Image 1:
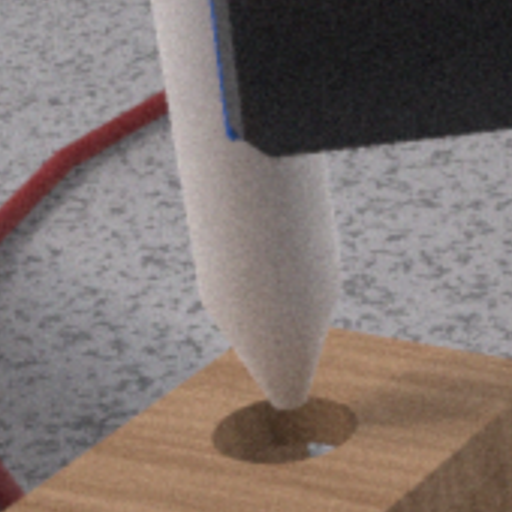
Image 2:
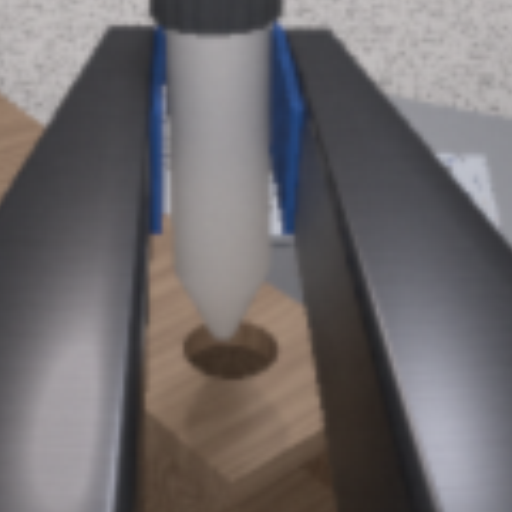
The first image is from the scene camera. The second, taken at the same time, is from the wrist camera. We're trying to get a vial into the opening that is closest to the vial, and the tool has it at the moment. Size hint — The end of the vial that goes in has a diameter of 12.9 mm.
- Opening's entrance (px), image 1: (284, 429)
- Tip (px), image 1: (289, 400)
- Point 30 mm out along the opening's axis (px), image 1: (246, 122)
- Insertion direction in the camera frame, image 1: [0.11, 0.96, 0.27]
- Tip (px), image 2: (222, 333)
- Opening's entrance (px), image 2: (230, 348)
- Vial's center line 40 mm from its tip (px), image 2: (218, 72)
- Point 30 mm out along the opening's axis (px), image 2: (240, 169)
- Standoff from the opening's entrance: 3.3 mm
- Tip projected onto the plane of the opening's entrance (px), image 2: (222, 350)
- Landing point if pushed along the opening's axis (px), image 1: (293, 433)
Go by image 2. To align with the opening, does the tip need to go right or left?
Right
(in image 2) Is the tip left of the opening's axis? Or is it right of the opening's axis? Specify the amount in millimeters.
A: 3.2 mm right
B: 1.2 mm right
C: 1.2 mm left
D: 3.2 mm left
C
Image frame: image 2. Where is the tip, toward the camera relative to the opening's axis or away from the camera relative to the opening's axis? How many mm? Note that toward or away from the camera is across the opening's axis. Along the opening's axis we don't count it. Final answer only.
Toward, 0.6 mm
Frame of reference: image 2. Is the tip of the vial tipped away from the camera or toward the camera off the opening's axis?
Toward
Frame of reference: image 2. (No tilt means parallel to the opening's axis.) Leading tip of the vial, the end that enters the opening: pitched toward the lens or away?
Toward the lens
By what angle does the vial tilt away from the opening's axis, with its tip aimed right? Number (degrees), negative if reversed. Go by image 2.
3.0
